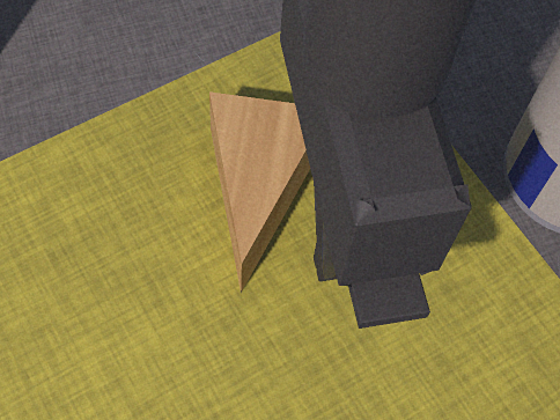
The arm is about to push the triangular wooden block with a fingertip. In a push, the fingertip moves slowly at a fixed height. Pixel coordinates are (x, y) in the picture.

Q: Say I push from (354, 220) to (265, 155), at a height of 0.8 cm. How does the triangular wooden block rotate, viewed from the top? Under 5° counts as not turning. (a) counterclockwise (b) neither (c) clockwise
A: a
